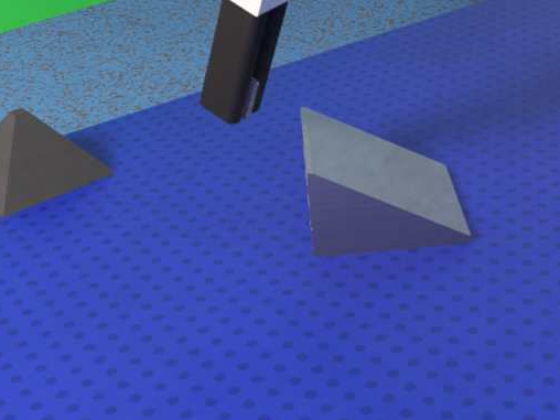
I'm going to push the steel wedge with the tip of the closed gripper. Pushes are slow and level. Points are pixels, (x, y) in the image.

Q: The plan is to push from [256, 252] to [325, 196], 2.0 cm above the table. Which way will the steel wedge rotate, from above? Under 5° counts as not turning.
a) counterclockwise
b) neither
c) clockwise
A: b
